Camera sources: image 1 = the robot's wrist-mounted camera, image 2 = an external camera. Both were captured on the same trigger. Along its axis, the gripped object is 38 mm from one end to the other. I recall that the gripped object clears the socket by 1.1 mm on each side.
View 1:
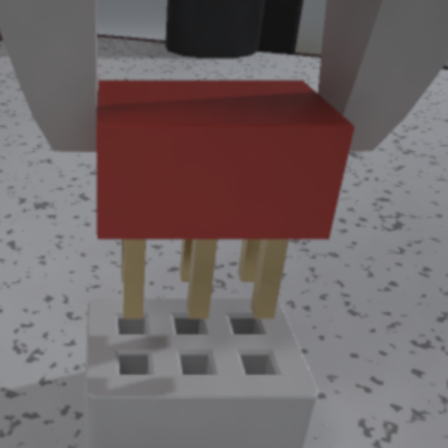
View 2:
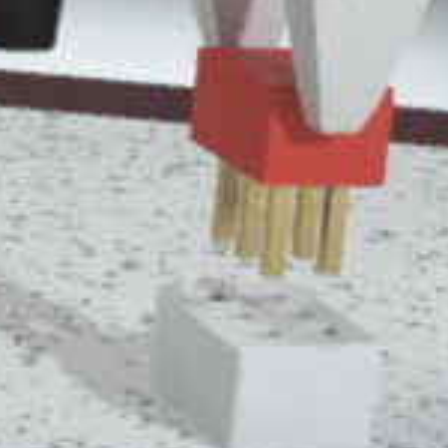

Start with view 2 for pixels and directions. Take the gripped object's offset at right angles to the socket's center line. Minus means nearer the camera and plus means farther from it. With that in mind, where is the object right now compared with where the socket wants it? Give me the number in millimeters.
+0.9 mm
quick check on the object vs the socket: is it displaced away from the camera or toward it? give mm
away from the camera, 0.9 mm
